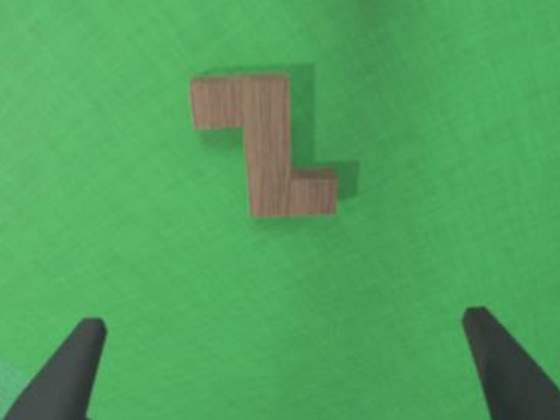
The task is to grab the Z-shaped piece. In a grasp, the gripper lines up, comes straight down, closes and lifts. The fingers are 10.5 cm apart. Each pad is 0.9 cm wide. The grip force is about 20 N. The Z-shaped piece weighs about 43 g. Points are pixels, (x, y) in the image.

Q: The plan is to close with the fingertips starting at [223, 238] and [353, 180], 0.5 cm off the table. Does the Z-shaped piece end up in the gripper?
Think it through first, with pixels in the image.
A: Way in: clear.
The fingers overlap it by 1.1 cm from their tips.
They meet a corner or a slope.
That's too steep for friction to hold.
Answer: No.
